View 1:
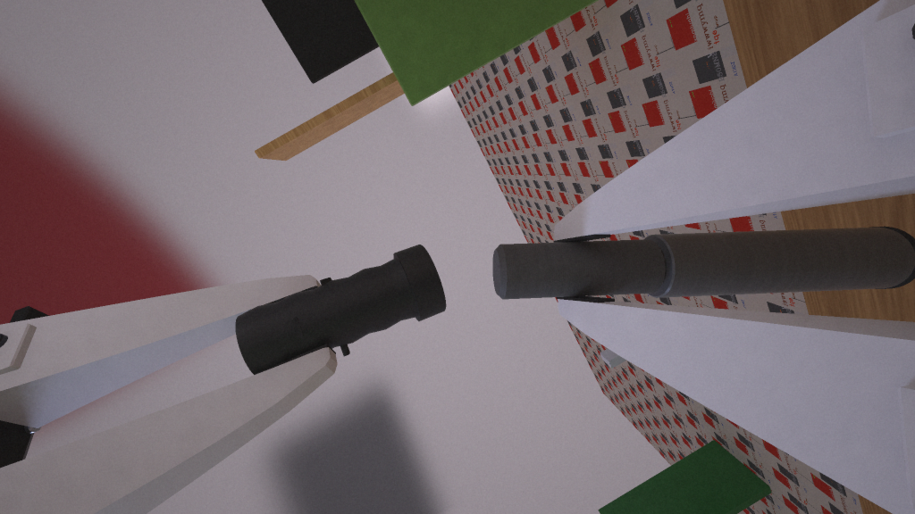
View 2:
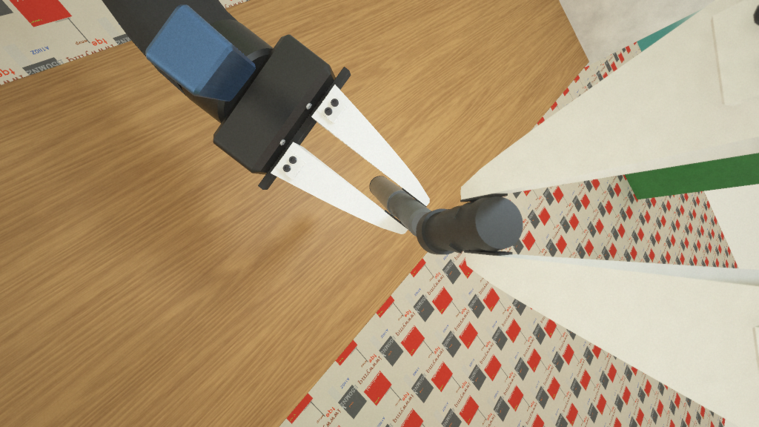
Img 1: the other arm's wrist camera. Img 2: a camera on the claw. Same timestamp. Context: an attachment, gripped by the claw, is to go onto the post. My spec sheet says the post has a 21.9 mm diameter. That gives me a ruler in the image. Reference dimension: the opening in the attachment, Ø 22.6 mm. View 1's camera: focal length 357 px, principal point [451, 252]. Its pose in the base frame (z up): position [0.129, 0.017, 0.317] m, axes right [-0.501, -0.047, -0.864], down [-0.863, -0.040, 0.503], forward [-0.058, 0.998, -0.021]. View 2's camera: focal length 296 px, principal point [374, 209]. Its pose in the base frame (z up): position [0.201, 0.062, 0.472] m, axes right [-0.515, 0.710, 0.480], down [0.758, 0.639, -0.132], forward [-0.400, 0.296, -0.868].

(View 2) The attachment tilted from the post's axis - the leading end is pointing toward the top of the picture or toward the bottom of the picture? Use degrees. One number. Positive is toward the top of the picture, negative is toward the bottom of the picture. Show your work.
Leading end at [436, 232]
50 mm back along its center line: [478, 225]
If it were straight, that would be at [476, 265]
The difference has a component of 37.1 px toward the top of the picture
At about 1.99 px/mm, that's 37.1 / 1.99 = 18.6 mm
Its back end leans asin(18.6 / 50) = 22° that way, so its leading end points toward the bottom of the picture
Final answer: -22
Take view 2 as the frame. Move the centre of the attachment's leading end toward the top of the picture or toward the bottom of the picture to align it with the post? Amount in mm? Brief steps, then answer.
Leading end at [436, 232], post at [423, 223]
Gap along the axis ≈ 25.7 mm
Pushed straight on, it lands at [423, 221]
Its miss has a component of 2.7 px toward the top of the picture
Scale that way ≈ 1.33 px/mm
Offset = 2.7 / 1.33 = 2.0 mm
Final answer: Down, 2.0 mm
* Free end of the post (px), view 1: [496, 271]
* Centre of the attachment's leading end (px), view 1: [431, 277]
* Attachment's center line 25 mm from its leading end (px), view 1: [369, 301]
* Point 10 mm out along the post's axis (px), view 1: [471, 272]
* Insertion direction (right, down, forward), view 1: [1.00, -0.03, 0.05]
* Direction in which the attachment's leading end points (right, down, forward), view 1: [0.91, -0.33, 0.27]
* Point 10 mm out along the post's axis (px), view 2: [428, 228]
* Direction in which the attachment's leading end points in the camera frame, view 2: [-0.19, 0.14, 0.97]
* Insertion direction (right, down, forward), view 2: [-0.18, -0.24, 0.95]
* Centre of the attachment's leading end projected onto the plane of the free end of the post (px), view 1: [497, 275]
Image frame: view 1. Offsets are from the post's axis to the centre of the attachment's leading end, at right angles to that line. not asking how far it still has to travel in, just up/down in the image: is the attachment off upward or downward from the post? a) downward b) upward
a
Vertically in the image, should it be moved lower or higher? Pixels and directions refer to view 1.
Higher
